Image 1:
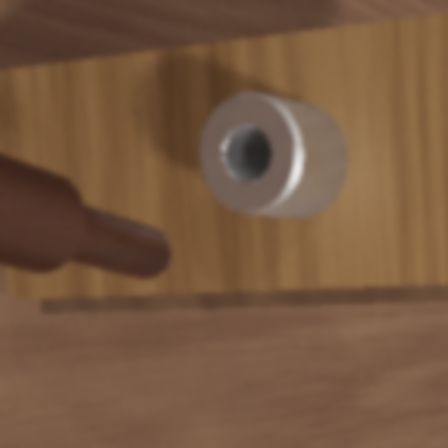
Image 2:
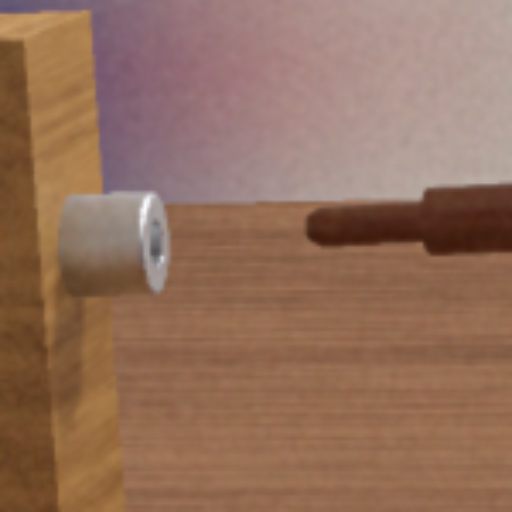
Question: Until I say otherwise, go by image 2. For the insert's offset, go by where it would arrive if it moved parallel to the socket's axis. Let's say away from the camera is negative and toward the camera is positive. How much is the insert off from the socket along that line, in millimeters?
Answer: -10.7 mm

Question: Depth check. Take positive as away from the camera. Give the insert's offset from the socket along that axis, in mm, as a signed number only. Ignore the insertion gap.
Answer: +10.7

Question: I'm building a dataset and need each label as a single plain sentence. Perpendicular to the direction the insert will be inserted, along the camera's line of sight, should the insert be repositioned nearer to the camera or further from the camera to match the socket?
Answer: It should be repositioned nearer to the camera.

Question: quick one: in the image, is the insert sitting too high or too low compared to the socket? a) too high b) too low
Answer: a

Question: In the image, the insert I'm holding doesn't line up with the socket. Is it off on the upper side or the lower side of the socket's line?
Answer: upper

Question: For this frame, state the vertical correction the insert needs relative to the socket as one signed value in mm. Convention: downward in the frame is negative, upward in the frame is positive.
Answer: -1.6 mm

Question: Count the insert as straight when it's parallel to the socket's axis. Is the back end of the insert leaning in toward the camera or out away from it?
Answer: toward

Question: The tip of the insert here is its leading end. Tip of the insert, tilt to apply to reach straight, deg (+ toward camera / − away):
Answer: 10°

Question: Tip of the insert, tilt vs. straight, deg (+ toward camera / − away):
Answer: -10°
